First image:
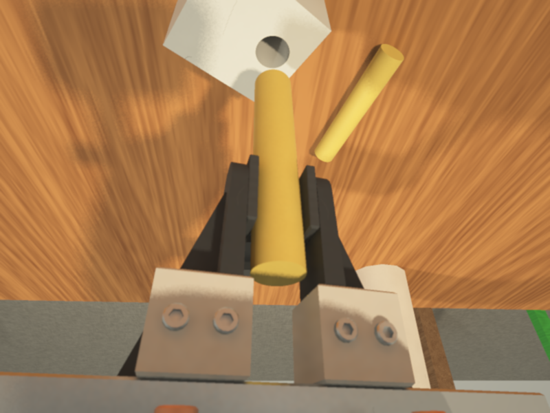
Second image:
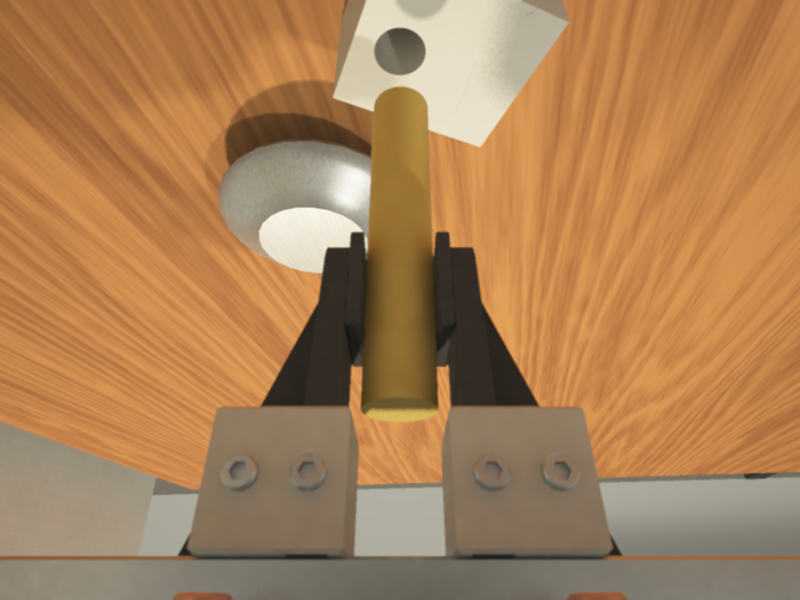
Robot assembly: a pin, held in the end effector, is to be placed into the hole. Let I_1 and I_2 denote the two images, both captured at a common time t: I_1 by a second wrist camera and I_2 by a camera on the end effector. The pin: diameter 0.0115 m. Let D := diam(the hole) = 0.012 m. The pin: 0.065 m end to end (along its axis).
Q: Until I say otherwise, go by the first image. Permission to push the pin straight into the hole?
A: Yes. It's lined up and straight, so guide it straight in.
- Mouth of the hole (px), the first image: (272, 52)
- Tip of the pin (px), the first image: (272, 85)
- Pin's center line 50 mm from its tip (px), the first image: (276, 213)
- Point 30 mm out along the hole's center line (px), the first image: (274, 106)
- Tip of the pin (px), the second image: (400, 109)
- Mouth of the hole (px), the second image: (400, 52)
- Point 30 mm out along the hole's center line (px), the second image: (399, 144)
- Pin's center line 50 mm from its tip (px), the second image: (399, 319)
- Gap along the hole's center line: 20 mm
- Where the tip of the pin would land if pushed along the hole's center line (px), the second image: (401, 52)
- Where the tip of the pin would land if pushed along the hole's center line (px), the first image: (271, 52)
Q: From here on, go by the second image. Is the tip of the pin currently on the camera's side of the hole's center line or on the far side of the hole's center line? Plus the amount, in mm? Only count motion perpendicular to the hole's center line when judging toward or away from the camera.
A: 0 mm
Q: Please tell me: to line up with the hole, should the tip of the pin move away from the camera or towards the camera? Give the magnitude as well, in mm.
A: 0 mm
